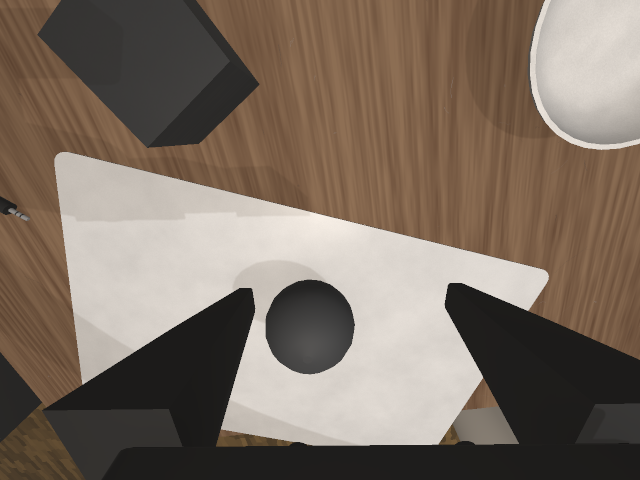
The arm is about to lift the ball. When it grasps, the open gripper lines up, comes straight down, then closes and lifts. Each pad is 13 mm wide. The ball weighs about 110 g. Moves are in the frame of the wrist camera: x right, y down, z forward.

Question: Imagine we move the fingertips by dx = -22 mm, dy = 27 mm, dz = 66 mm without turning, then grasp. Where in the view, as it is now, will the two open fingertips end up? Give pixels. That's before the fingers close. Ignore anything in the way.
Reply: [246, 315] and [371, 312]

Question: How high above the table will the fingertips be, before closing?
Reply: 49 mm

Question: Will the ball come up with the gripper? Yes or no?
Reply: No
